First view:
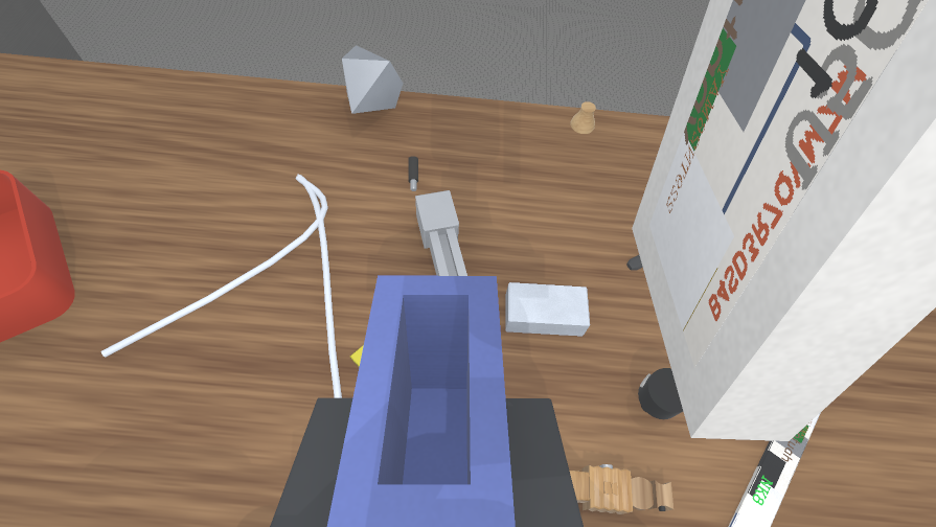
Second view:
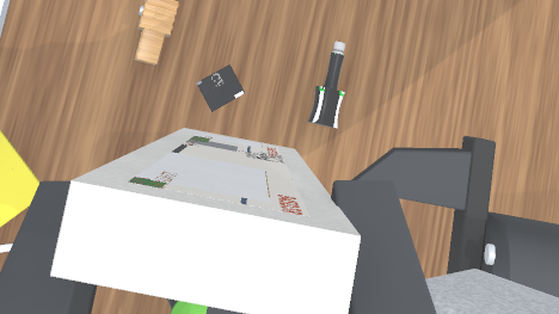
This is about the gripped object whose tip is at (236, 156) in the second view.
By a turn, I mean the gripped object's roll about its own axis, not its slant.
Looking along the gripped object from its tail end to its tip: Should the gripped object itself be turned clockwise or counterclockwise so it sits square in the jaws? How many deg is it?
counterclockwise, 11°
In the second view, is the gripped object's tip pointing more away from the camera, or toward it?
away
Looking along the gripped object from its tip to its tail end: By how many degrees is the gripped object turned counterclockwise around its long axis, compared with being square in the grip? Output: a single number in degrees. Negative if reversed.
11
